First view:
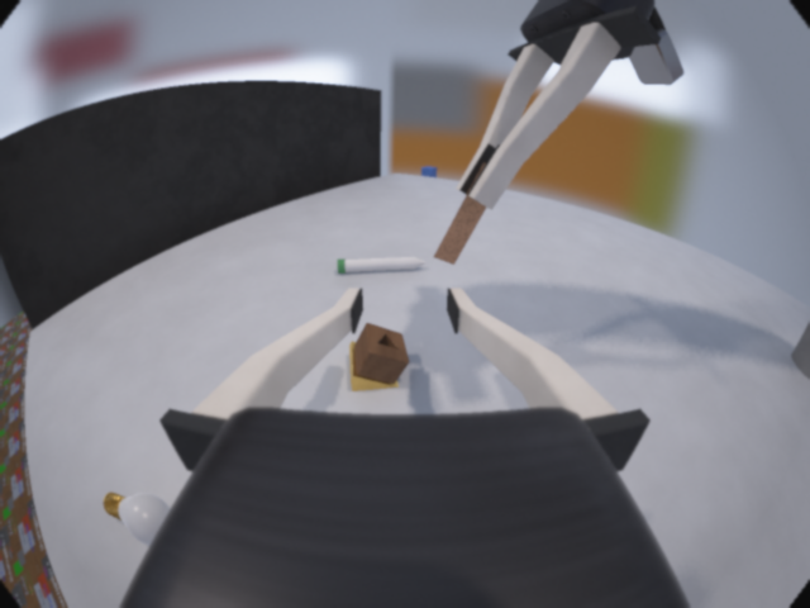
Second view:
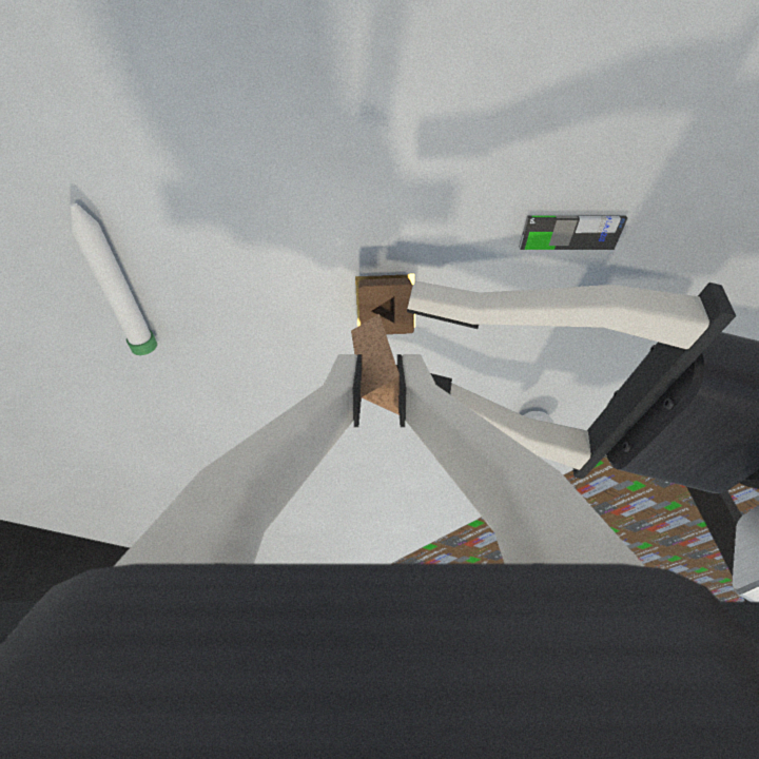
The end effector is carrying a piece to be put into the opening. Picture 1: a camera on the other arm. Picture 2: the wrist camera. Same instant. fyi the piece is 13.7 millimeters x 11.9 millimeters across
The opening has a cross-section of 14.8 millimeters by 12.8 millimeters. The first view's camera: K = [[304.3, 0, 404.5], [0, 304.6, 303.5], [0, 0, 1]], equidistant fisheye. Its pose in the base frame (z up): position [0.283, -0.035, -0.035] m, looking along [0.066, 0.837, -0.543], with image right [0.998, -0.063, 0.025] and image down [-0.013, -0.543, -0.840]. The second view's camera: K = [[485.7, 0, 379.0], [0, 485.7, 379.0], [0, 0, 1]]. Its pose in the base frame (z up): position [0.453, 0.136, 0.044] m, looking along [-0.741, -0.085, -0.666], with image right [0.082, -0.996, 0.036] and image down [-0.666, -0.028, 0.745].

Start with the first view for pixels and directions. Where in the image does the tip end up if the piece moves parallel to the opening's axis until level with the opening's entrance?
[394, 335]

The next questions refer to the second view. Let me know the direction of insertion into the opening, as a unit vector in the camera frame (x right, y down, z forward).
[-0.02, -0.37, 0.93]

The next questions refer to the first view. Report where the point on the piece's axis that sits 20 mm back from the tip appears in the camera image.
[458, 228]

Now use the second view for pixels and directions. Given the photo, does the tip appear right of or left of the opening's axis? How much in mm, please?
9 mm left

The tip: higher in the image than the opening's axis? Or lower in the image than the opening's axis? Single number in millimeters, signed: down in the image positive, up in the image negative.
-6

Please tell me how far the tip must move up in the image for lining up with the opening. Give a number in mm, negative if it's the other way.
-6

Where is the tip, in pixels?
[369, 329]

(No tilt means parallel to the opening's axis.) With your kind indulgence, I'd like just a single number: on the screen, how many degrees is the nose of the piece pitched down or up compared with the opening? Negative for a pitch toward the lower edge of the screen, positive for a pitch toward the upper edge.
+5°

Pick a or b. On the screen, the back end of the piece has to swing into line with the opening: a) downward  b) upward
b

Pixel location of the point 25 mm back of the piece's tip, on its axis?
[375, 353]

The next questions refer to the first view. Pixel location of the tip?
[442, 257]

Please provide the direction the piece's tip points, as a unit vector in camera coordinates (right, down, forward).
[-0.40, 0.76, 0.51]

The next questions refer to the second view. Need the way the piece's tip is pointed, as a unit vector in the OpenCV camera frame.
[-0.10, -0.44, 0.89]

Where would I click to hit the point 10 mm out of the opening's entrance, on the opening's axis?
[387, 315]

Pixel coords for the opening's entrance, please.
[386, 310]

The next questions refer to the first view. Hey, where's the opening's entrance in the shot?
[387, 341]

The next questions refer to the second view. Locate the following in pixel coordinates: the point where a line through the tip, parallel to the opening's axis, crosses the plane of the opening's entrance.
[369, 299]

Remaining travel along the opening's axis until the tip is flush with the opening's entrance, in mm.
61 mm

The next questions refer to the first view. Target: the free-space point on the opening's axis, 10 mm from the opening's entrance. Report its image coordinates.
[394, 330]

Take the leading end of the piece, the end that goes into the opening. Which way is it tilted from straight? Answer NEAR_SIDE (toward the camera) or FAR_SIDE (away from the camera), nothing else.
FAR_SIDE

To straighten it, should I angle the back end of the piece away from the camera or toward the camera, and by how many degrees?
Away from the camera, 6 degrees

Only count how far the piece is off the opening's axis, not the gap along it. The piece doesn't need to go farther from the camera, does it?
No, it doesn't.
